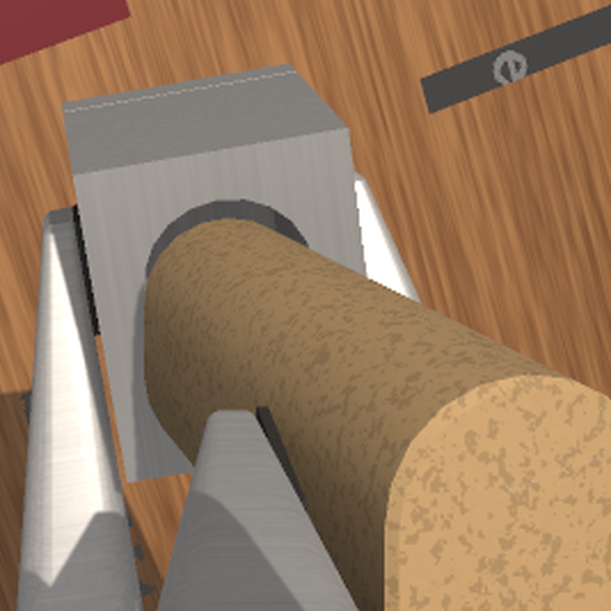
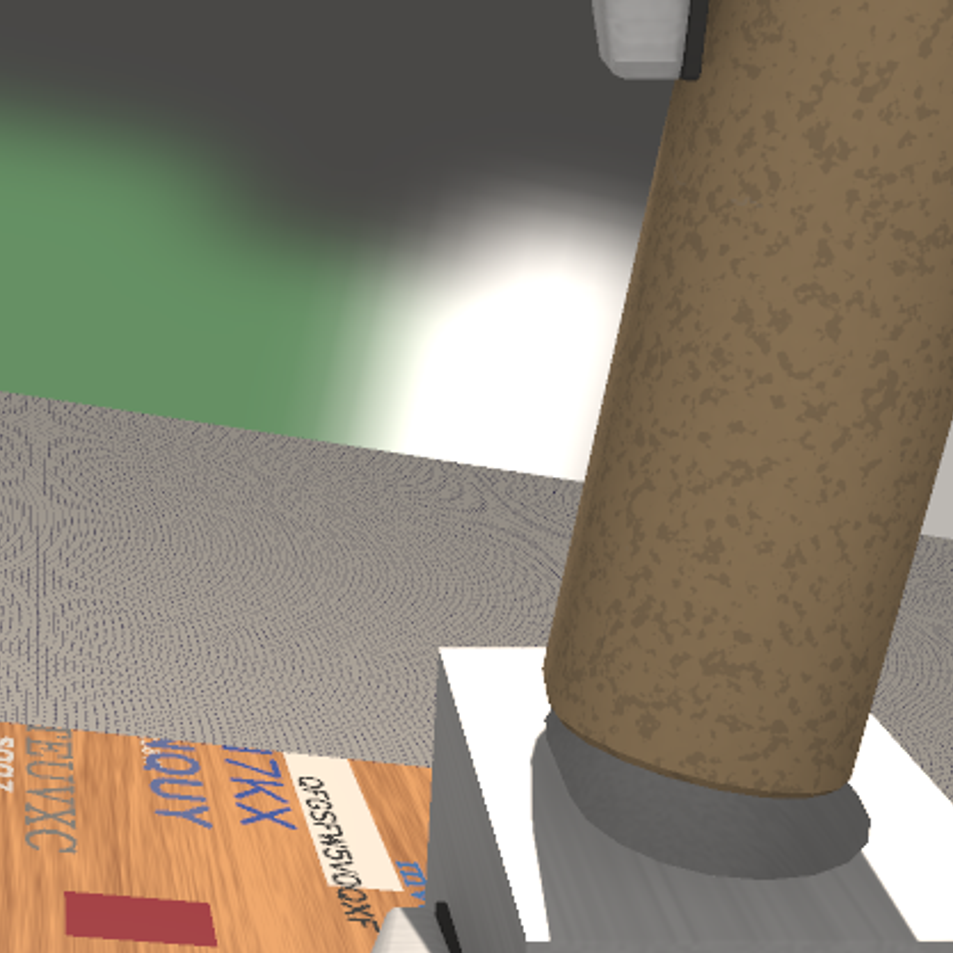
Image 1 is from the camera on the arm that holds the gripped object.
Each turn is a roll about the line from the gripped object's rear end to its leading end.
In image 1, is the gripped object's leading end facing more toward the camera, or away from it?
away
